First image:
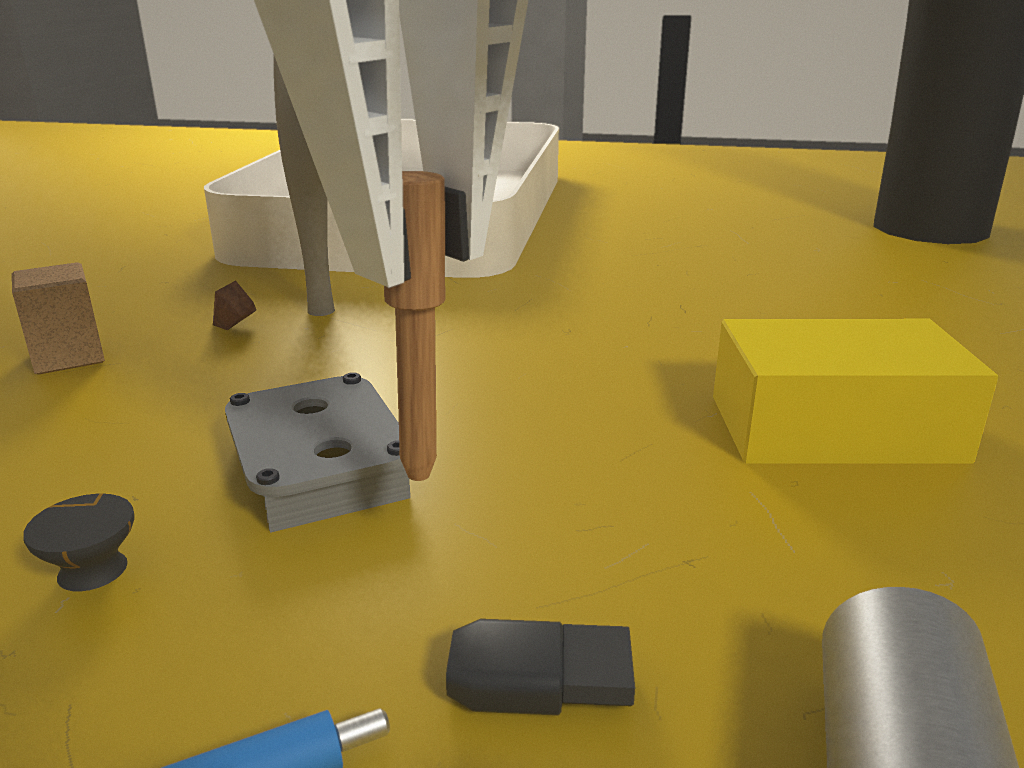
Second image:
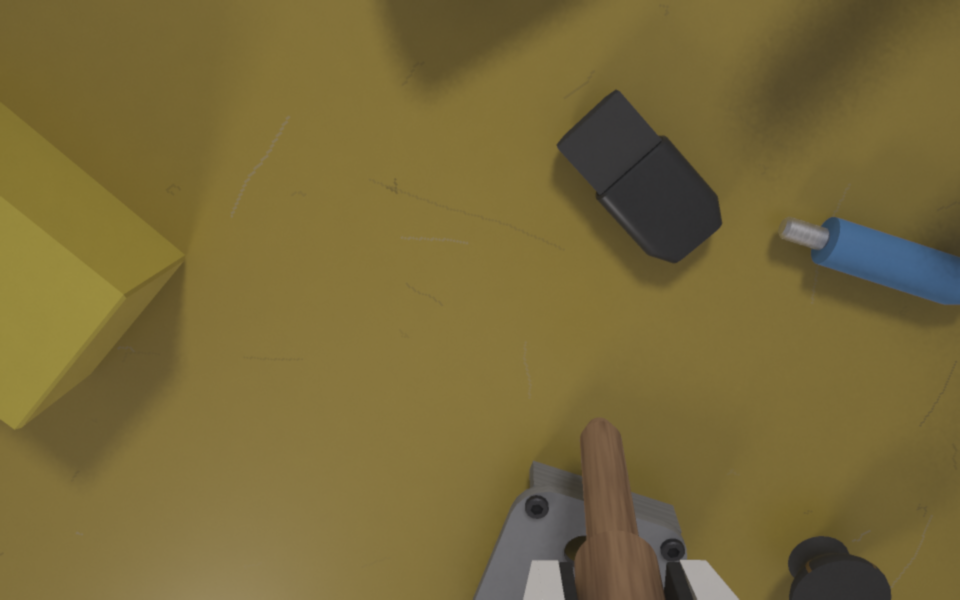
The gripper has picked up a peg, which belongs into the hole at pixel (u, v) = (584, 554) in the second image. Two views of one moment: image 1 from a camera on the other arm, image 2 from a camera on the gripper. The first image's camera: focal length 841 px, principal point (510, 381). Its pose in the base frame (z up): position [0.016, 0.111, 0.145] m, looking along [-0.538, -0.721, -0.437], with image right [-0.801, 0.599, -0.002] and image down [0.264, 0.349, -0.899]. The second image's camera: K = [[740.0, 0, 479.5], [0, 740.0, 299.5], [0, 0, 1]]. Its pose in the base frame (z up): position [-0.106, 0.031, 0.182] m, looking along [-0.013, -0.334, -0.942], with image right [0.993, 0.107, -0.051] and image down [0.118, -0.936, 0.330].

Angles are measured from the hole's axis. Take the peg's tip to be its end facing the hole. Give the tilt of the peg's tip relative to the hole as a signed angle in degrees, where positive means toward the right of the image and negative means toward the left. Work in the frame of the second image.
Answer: +2°
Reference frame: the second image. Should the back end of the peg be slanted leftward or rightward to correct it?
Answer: It should be slanted rightward.
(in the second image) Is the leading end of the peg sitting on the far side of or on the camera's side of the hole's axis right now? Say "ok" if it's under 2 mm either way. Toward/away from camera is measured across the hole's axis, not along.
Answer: Camera's side
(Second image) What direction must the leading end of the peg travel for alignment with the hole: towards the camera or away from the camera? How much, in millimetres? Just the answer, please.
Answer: Away, 43 mm
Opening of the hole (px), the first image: (332, 447)
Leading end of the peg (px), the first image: (418, 475)
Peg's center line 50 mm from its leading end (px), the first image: (414, 293)
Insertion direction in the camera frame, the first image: [0.00, 0.90, 0.44]
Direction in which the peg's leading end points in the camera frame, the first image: [-0.03, 0.91, 0.41]
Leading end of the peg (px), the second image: (599, 428)
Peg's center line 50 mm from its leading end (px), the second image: (616, 571)
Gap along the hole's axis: 11 mm
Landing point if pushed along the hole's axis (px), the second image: (594, 407)
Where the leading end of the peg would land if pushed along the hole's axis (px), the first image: (420, 509)
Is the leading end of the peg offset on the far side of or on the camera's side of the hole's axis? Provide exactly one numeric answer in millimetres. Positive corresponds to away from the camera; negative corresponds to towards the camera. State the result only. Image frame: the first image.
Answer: -38
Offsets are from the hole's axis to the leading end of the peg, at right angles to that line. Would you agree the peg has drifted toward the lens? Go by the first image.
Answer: Yes
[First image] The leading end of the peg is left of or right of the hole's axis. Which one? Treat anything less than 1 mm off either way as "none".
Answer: Right
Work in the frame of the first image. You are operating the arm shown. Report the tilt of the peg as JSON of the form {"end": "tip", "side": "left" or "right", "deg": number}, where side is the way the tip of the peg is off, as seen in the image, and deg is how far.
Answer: {"end": "tip", "side": "left", "deg": 2}
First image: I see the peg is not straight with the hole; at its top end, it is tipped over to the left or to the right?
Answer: It is tipped to the right.
